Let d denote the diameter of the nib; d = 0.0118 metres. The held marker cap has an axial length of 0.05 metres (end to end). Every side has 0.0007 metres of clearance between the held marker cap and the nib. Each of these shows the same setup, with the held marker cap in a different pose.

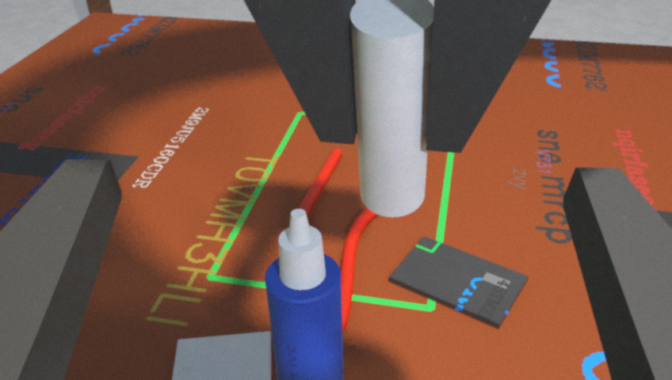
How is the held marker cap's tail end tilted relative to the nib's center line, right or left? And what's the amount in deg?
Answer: 2 degrees left

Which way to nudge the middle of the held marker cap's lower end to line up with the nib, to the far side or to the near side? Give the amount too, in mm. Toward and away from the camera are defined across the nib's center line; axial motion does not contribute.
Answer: 3.5 mm to the near side
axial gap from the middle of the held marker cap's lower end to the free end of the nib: 2.9 mm

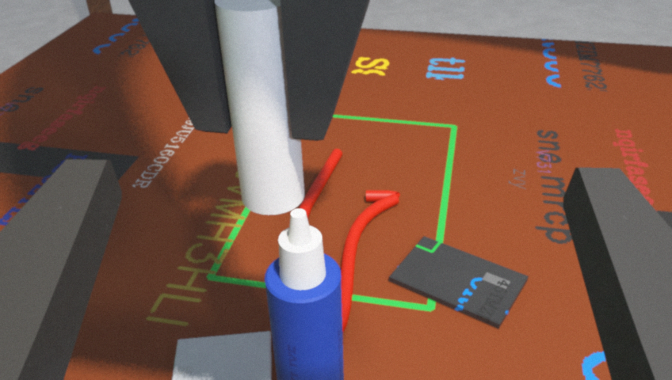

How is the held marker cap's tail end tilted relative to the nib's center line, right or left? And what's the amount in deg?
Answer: 0 degrees

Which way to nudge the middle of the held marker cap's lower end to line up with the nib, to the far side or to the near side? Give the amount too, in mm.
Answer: 7.5 mm to the near side
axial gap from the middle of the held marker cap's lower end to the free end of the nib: 0.2 mm

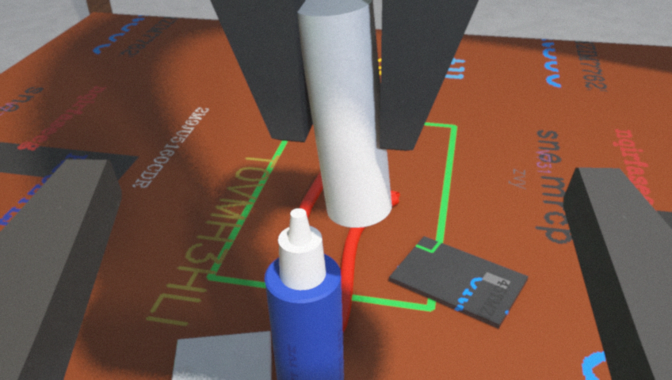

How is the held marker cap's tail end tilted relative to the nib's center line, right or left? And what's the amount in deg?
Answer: 6 degrees left
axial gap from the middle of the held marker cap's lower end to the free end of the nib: 0.9 mm
